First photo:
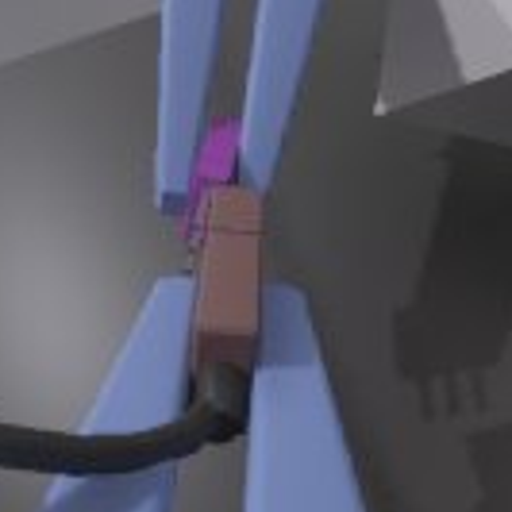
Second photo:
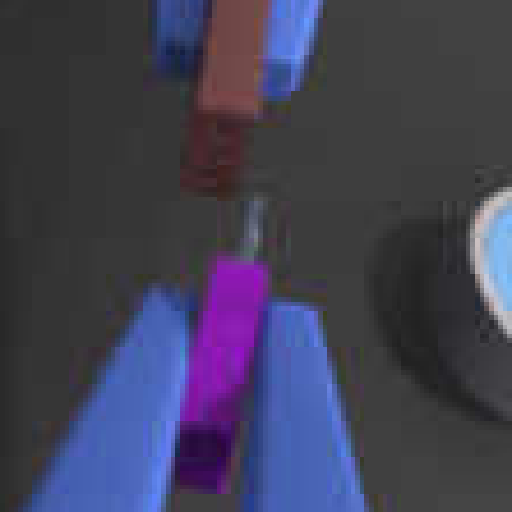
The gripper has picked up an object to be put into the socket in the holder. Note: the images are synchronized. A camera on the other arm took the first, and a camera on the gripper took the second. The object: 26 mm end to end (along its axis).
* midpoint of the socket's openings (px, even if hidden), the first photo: (234, 235)
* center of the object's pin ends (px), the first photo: (192, 250)
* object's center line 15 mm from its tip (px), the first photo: (210, 191)
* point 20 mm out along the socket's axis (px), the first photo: (240, 164)
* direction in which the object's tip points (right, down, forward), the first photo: [-0.20, 0.37, -0.91]
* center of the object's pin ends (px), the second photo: (254, 224)
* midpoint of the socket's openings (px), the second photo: (215, 154)
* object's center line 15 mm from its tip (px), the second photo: (226, 351)
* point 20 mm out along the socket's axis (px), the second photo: (187, 336)
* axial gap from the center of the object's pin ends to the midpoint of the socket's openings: 4 mm
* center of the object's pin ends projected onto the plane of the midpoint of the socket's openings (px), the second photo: (258, 193)
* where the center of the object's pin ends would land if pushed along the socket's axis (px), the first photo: (189, 266)

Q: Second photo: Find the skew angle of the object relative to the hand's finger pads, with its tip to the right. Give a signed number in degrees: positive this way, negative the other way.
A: 4

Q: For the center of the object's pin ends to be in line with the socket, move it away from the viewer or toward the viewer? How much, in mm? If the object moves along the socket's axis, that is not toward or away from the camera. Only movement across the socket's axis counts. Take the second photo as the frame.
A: 5 mm toward

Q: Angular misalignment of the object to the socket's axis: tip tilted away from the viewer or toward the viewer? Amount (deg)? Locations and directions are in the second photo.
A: 4° away

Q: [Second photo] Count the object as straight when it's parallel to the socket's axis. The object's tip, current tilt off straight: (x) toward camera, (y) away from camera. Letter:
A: y

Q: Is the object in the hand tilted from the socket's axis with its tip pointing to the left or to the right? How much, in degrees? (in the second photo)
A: 4° right

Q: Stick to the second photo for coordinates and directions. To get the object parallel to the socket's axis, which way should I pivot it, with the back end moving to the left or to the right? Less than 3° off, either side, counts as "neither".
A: right

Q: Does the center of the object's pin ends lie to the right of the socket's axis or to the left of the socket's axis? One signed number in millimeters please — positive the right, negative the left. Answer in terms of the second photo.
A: 5

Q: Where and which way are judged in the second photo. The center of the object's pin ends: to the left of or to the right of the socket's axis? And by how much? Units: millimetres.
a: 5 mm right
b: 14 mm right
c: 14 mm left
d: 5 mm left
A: a

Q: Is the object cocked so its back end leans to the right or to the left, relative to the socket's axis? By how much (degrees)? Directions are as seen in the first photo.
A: 5° right
